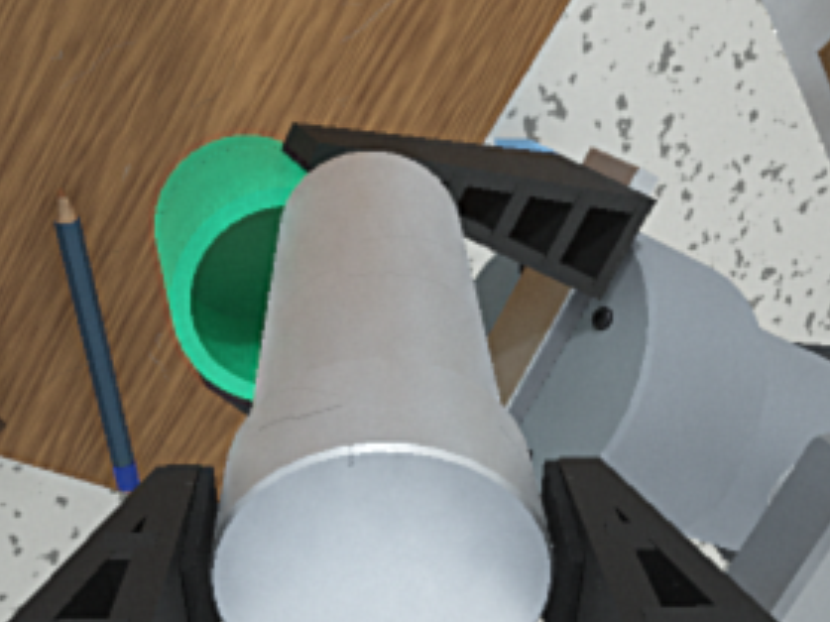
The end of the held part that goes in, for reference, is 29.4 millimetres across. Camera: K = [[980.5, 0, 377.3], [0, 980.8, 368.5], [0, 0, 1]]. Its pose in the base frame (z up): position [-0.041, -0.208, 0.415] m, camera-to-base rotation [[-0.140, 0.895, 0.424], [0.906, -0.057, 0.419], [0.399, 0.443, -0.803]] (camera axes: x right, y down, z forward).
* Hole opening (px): (286, 299)
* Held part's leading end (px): (370, 238)
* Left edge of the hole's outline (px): (190, 308)
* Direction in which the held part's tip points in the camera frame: [-0.02, -0.54, 0.84]
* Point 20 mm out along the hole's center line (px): (309, 343)
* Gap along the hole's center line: 5 mm
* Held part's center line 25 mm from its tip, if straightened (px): (415, 286)
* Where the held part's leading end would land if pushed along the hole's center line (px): (362, 230)
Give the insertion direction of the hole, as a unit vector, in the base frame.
[0.06, 0.16, -0.99]
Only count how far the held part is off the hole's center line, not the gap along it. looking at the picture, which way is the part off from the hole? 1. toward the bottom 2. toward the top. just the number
2
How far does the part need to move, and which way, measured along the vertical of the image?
11 mm toward the bottom
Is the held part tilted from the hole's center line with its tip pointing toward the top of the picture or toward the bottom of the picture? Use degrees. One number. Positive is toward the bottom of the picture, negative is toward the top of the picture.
-9
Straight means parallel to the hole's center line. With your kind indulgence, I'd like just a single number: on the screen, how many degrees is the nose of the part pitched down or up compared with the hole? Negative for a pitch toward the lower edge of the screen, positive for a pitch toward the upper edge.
+9°
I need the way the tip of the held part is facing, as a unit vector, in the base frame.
[-0.12, 0.37, -0.92]
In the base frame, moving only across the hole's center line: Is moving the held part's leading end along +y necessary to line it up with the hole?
No
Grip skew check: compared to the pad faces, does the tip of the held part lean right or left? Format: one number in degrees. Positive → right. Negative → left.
0
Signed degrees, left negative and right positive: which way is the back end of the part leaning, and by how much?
-14°
